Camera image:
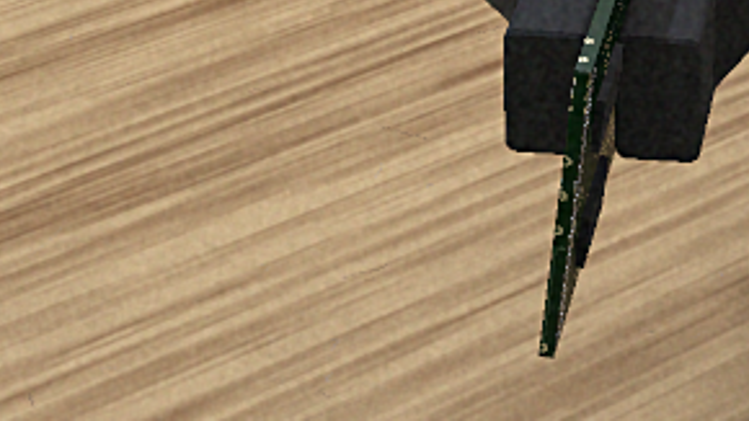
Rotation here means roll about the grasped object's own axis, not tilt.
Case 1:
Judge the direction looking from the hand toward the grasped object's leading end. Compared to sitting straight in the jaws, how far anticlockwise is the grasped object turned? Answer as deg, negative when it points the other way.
7.0
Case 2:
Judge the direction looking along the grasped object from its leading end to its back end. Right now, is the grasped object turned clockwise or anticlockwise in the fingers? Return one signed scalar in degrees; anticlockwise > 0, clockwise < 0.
-7.0
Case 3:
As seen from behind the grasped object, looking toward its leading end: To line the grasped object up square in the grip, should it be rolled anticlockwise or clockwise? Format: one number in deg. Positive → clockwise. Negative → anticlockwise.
7.0
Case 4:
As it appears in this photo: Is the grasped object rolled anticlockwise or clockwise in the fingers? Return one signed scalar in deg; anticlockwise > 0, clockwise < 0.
-7.0
